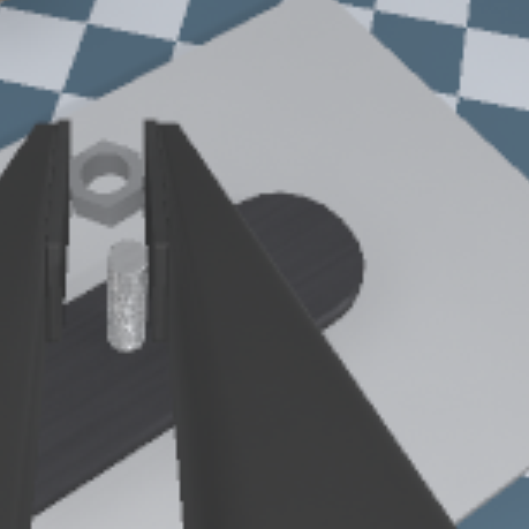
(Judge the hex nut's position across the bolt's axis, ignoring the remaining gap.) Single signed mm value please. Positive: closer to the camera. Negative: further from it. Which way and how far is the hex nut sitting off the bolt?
-3
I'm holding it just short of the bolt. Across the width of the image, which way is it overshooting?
To the left.
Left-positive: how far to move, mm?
-3 mm
